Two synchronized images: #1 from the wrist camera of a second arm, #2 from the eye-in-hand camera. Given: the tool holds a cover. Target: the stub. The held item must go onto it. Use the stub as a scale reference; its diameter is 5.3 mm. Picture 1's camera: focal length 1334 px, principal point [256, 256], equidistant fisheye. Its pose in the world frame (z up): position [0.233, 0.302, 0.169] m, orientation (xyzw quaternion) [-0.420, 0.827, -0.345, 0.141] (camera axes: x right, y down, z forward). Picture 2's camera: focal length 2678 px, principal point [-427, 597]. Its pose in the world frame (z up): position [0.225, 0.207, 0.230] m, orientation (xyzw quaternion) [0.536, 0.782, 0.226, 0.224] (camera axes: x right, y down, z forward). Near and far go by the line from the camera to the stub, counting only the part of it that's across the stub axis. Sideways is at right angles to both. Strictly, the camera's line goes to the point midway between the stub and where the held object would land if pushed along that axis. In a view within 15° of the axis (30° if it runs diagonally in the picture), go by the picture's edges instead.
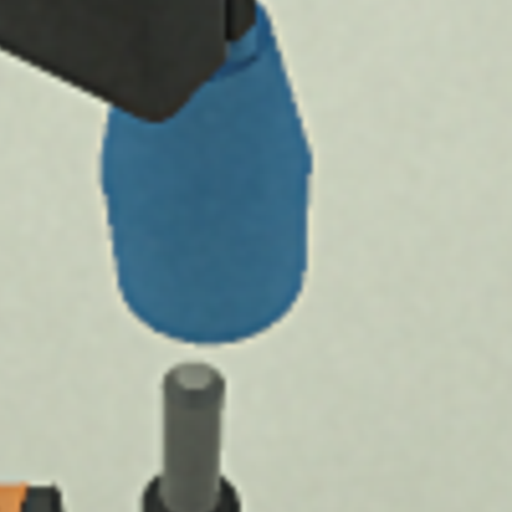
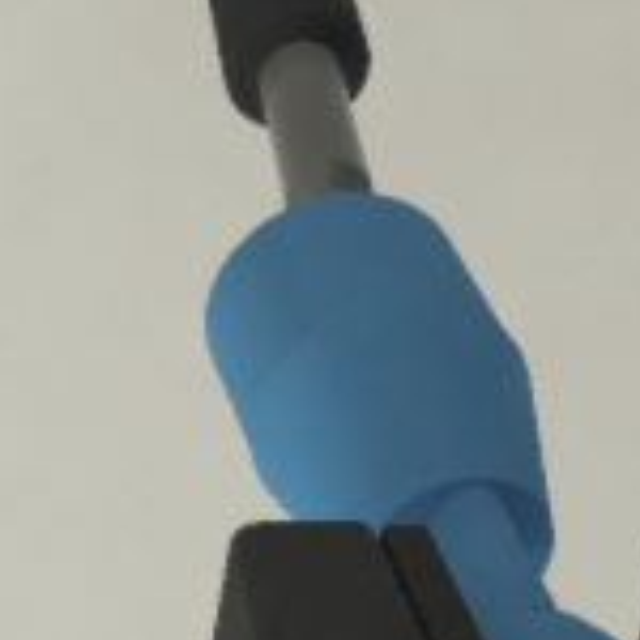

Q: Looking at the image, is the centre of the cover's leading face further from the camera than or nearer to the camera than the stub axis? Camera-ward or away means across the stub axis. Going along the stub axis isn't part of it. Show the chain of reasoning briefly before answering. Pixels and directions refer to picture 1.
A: Picture 1: leading end at [211, 268], stub at [194, 376]
Picture 2: leading end at [331, 304], stub at [331, 208]
Let g be the gap along the axis, d the offset away from picture 1's camera, and s the offset to the right in picture 1
s ≈ 1.0 mm
In picture 1 it looks 8.3 mm out along the axis: 0.62 g + 0.78 d - 0.01 s = 8.3
In picture 2 it looks -1.3 mm across the axis (right is positive): -0.98 d - 0.21 s = -1.3
Solving: g = 12.0 mm, d = 1.1 mm
Answer: further
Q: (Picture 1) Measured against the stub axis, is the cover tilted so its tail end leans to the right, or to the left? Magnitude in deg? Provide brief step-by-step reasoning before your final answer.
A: Leading end at [211, 268]
10 mm back along its center line: [206, 184]
If it were straight, that would be at [215, 172]
The difference has a component of 8.8 px to the left
At about 14.08 px/mm, that's 8.8 / 14.08 = 0.6 mm
Its tail end leans asin(0.6 / 10) = 3° that way, so its leading end points to the right
Answer: 3 degrees left
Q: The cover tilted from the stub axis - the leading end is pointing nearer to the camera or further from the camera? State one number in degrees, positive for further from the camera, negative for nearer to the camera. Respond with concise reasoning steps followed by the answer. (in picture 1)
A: If it were straight, the cover would be seen about 43° from end-on
It's seen about 37° from end-on
Its tail end leans 43 - 37 = 6° nearer to the camera, so its leading end points further from the camera
Answer: 6
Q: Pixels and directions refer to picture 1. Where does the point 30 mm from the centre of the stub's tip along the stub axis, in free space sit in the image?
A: [204, 95]
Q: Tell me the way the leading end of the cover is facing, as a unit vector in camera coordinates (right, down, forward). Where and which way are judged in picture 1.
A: [0.01, 0.60, 0.80]
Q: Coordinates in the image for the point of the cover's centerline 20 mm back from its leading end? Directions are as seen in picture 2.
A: [430, 500]
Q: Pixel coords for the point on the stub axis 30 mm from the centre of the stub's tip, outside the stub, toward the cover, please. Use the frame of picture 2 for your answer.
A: [400, 486]
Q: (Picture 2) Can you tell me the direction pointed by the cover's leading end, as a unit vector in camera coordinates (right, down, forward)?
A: [-0.02, -0.59, 0.81]
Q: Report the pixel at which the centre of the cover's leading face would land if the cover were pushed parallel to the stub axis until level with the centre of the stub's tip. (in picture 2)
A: [307, 203]
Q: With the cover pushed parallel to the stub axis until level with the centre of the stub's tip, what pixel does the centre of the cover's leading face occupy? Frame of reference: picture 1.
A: [206, 366]
